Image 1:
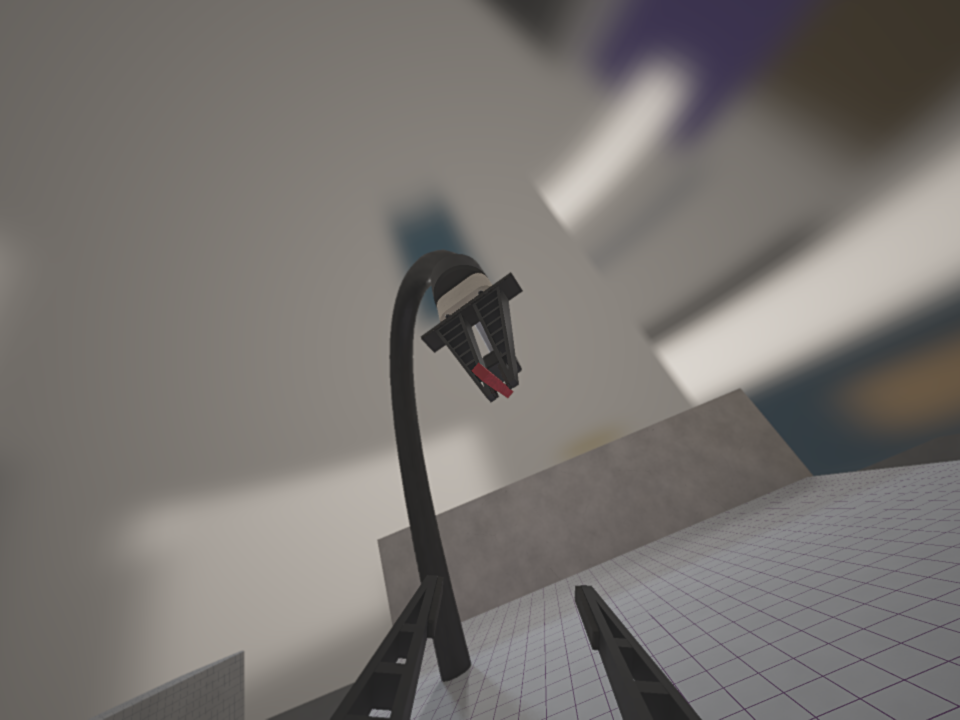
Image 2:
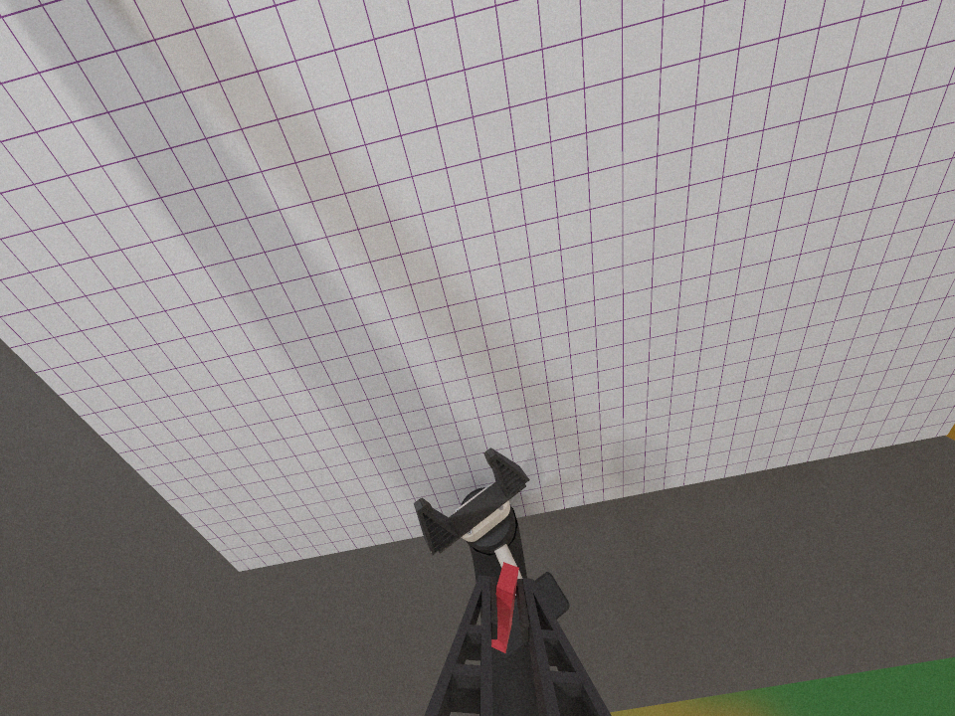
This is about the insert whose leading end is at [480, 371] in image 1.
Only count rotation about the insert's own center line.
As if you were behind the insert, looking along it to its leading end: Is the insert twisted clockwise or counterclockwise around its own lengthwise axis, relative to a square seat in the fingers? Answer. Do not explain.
clockwise
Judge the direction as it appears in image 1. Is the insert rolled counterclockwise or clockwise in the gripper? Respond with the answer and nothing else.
counterclockwise
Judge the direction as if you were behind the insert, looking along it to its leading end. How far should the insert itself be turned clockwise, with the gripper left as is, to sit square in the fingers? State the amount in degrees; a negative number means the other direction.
-17.3
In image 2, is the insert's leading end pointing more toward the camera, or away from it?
away
